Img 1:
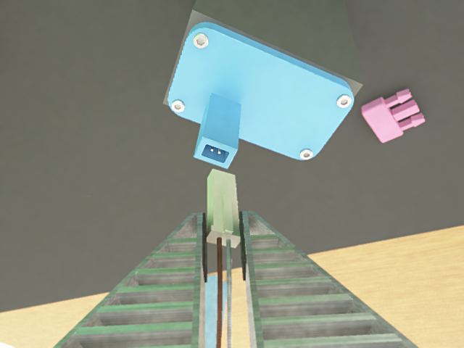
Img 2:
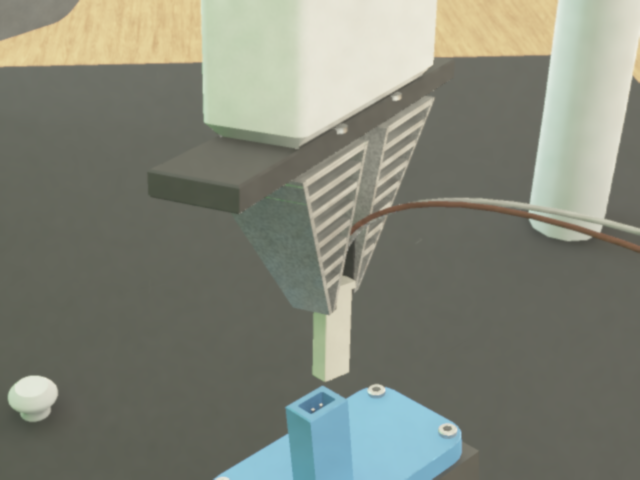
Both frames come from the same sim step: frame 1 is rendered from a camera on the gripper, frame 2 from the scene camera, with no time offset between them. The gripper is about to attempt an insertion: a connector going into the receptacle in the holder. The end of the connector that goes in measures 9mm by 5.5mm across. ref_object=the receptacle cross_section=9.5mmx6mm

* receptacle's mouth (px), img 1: (215, 153)
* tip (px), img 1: (221, 176)
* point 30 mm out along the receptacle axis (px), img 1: (206, 213)
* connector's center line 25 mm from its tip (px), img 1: (223, 232)
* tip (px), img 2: (330, 373)
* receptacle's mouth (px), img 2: (316, 402)
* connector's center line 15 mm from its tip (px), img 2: (332, 325)
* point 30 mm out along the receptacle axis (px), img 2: (308, 309)
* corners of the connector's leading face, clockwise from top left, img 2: (311, 374), (336, 364), (349, 372), (324, 382)
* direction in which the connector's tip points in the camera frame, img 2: [-0.02, 0.92, 0.38]
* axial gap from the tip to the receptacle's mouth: 9 mm
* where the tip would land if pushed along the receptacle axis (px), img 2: (332, 399)
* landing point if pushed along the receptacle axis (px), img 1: (223, 161)
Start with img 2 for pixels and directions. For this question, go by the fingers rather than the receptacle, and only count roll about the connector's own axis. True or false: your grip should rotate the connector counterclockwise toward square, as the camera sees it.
True
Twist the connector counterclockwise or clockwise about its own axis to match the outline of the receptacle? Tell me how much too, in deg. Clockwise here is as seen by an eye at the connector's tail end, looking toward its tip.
counterclockwise, 2°
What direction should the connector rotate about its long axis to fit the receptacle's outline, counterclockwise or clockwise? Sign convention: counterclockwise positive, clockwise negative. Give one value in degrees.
2
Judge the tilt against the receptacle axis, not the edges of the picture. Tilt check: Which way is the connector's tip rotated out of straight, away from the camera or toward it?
The tip is rotated 4° toward the camera.
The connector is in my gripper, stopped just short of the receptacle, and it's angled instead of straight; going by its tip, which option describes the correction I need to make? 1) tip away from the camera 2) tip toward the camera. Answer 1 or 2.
1
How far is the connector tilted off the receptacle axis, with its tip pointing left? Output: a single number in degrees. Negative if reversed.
5
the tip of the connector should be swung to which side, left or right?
right
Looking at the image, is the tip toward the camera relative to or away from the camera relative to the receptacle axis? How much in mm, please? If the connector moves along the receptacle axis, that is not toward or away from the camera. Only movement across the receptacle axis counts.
away, 1 mm
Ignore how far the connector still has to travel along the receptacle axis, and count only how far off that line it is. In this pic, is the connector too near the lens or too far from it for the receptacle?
Too far
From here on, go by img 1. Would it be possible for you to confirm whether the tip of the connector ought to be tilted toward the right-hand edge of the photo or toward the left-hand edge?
It ought to be tilted toward the right-hand edge.
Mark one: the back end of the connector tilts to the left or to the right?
right
